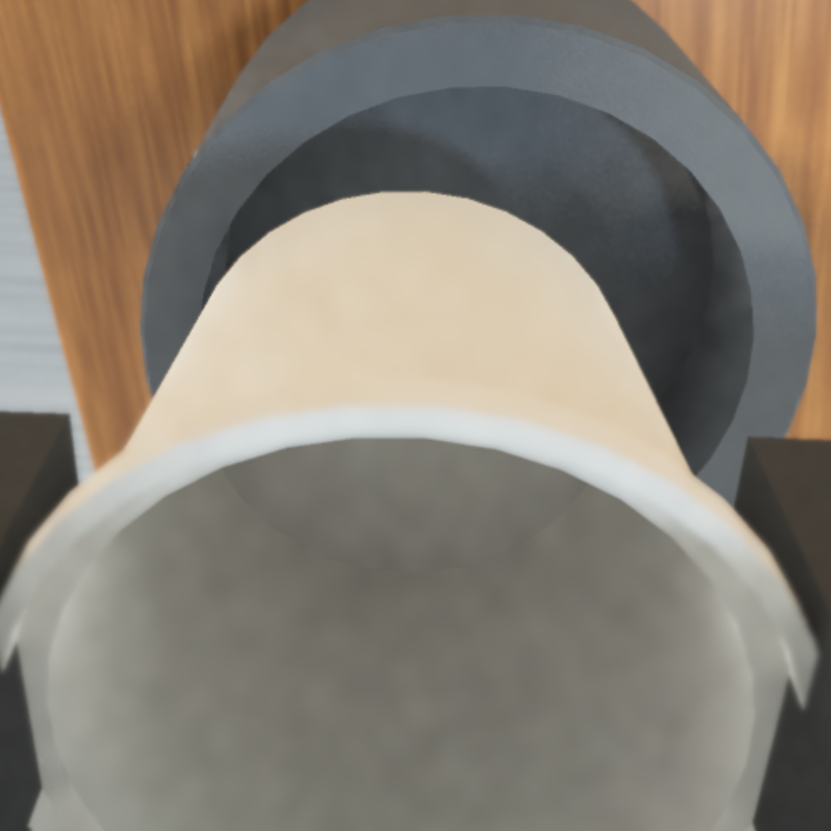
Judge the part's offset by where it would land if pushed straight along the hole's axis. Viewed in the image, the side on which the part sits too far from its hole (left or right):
Left

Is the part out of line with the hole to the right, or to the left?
left
